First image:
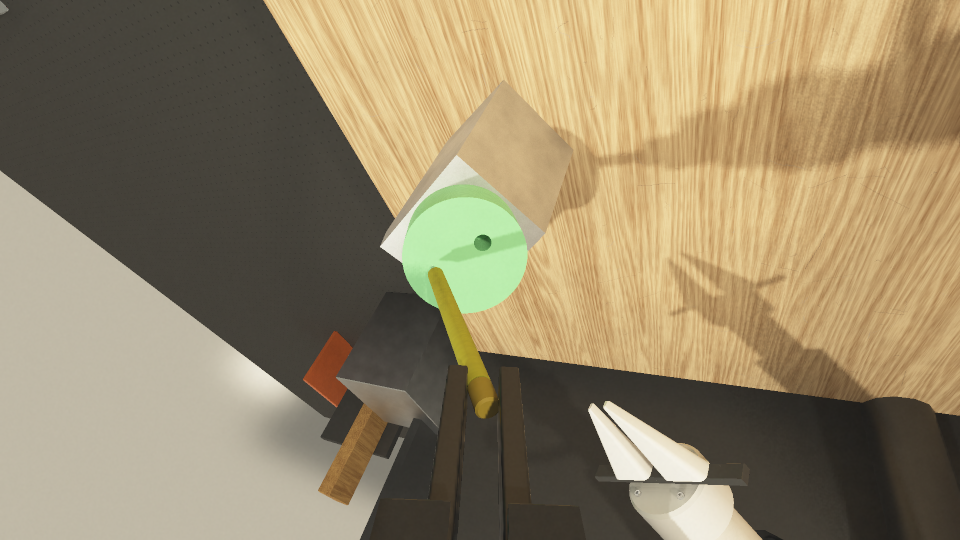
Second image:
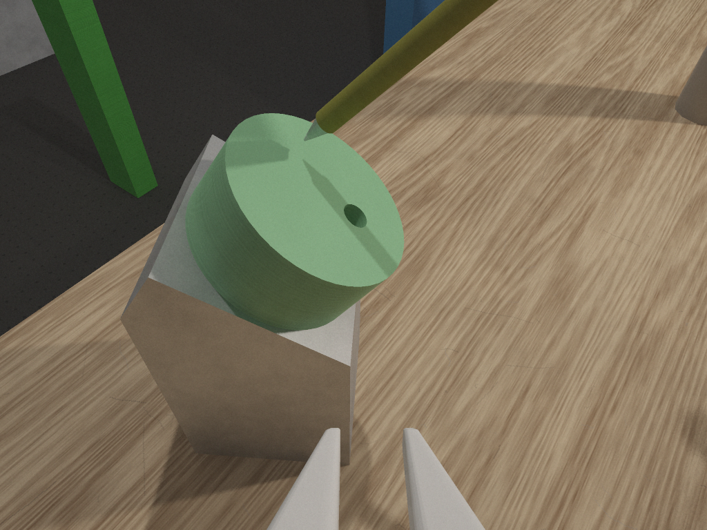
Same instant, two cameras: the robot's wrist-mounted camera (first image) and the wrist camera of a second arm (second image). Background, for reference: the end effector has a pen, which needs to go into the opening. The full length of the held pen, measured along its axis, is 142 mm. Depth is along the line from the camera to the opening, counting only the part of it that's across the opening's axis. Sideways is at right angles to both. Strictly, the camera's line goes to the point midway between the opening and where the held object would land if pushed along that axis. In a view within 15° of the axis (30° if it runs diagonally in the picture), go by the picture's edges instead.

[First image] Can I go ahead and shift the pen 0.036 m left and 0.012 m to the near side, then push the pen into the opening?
No. That move goes the wrong way. Tilt the pen's back end 10° left, pivoting on its leading end. Shift the pen 0.036 m right and 0.012 m to the near side. Then guide it straight in.
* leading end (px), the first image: (432, 266)
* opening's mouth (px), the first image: (482, 242)
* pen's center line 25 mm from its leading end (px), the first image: (438, 281)
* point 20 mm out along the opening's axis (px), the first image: (485, 253)
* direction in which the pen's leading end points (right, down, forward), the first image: [-0.25, -0.39, 0.89]
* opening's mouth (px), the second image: (355, 215)
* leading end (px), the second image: (304, 140)
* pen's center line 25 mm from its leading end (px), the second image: (343, 107)
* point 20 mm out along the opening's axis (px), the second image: (384, 187)
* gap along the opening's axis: 0.007 m
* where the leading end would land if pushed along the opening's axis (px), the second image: (295, 151)
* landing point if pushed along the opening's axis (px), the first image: (432, 262)
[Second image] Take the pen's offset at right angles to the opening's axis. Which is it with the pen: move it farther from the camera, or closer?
Move it closer to the camera, 5 mm.
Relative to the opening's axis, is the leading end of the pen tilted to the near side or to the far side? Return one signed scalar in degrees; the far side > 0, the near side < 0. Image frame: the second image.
5
